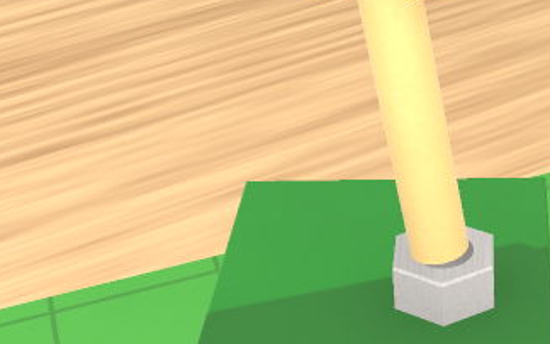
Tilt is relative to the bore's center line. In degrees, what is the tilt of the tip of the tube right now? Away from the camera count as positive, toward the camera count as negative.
-4°
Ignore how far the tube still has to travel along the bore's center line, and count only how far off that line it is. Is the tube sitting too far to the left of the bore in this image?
Yes
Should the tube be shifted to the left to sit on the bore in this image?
No
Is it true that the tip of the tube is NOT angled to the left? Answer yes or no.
yes
